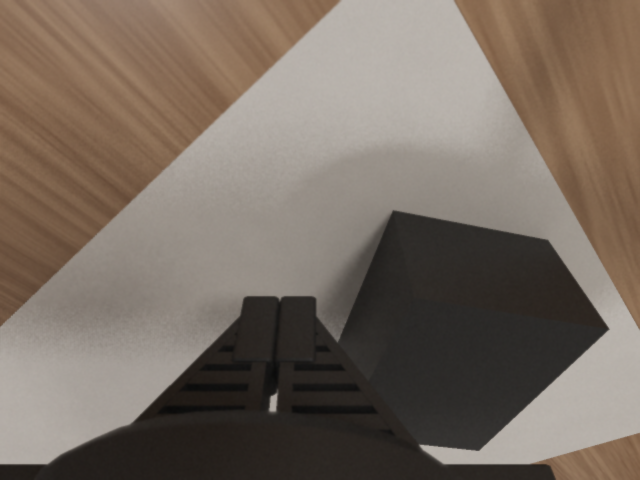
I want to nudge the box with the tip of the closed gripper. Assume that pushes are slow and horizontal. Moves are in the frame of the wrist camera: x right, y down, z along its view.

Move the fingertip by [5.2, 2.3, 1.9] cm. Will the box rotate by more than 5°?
No

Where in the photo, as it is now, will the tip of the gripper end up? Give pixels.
[438, 372]

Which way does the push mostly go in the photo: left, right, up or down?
right

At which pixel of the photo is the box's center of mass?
[439, 341]

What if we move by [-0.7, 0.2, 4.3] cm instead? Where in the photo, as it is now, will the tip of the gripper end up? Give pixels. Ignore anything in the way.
[273, 300]

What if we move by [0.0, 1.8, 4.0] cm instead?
[291, 342]
